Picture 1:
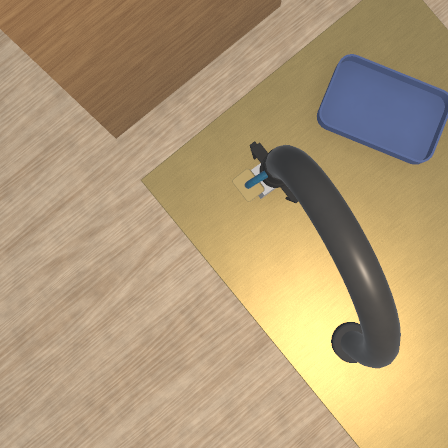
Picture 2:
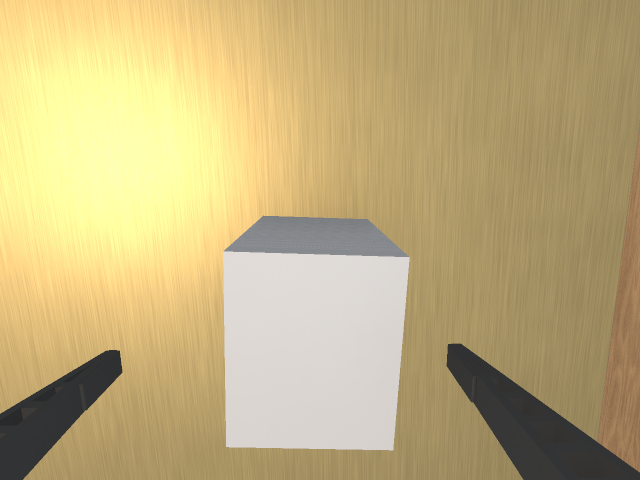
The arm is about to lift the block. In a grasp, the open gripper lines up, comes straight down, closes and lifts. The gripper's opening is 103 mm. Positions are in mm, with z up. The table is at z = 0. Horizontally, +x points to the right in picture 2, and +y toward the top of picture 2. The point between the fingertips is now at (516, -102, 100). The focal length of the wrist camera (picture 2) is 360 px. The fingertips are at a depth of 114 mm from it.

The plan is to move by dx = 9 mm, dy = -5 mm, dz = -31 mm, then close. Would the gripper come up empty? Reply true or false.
false
